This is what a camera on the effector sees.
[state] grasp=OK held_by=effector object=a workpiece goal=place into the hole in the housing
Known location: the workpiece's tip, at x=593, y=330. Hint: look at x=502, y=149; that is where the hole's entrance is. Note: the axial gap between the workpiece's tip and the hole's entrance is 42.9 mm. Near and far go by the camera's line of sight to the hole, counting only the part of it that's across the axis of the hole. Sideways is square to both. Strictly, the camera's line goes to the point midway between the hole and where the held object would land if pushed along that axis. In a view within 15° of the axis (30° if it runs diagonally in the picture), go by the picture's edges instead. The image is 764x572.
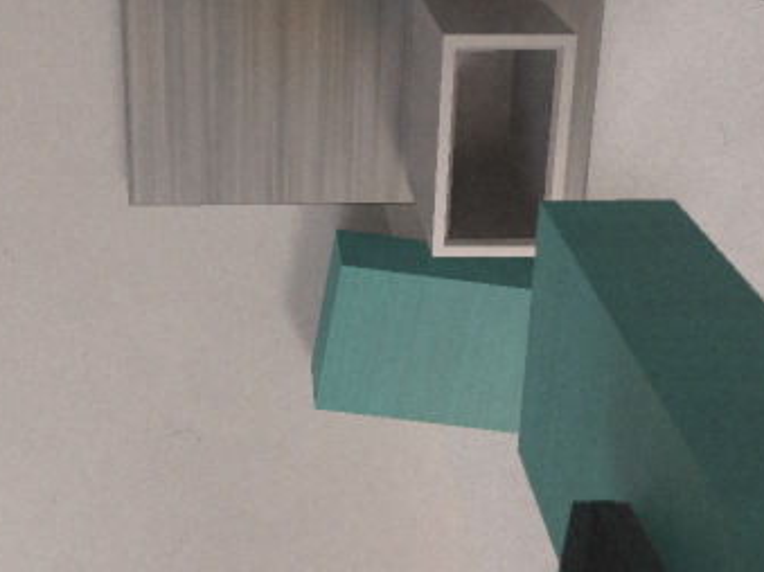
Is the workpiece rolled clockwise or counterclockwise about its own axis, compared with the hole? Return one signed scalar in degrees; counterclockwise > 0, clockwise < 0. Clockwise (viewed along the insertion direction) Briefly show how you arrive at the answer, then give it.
Across its leading end, its midline runs from x=528, y=330 to x=658, y=330
Matched to the hole, that would run from x=528, y=330 to x=658, y=329
So it's rolled about 0°
Answer: 0
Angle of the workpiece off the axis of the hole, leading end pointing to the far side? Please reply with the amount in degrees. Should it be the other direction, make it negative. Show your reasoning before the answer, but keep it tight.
If it were straight, the workpiece would be seen about 37° from end-on
It's seen about 37° from end-on
Its tail end leans 37 - 37 = 0°
Answer: 0
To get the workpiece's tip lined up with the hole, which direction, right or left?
Right
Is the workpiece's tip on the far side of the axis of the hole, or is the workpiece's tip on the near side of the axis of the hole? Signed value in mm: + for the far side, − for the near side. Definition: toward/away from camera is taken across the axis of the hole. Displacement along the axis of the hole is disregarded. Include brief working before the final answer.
Leading end at x=593, y=330, hole at x=502, y=149
Gap along the axis ≈ 42.9 mm
Pushed straight in, it lands at x=492, y=148
Its miss has a component of 5.6 px to the near side
Scale that way ≈ 6.83 px/mm
Offset = 5.6 / 6.83 = 0.8 mm
Answer: -0.8
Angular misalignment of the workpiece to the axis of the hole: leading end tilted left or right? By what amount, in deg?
0°
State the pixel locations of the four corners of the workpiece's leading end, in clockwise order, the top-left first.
x=539, y=200, x=675, y=199, x=642, y=450, x=517, y=450
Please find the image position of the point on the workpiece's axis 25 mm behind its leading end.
x=705, y=530
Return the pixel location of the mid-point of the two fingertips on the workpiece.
x=714, y=535
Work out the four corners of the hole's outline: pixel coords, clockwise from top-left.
x=460, y=51, x=558, y=51, x=542, y=241, x=449, y=241
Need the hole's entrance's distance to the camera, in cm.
14.3 cm
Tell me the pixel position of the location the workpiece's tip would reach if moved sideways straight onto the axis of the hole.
x=606, y=331
